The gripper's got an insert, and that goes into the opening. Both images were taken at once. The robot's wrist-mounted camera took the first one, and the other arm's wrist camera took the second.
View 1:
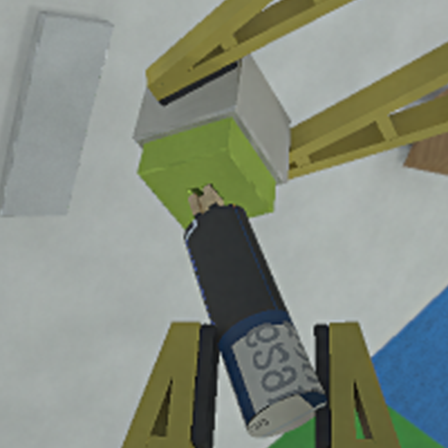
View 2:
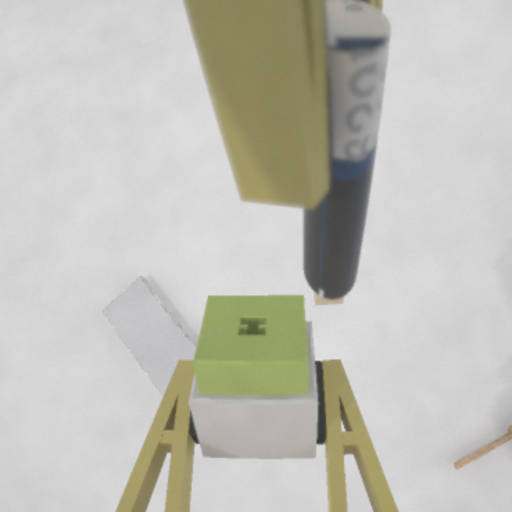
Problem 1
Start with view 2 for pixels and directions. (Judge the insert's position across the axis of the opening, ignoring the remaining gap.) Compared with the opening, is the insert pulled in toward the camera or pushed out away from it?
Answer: Pulled in
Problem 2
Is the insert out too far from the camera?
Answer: No
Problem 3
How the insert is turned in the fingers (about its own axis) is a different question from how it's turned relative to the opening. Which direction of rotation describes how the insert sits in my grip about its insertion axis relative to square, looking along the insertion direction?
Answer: Counterclockwise
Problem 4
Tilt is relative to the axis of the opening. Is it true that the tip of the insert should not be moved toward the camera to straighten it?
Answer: No
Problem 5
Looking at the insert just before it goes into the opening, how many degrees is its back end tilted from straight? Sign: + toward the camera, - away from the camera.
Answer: +22°
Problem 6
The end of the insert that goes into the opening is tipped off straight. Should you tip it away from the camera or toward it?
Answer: toward
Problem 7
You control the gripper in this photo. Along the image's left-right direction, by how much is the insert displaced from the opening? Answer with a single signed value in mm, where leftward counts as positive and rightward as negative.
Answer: -10.7 mm
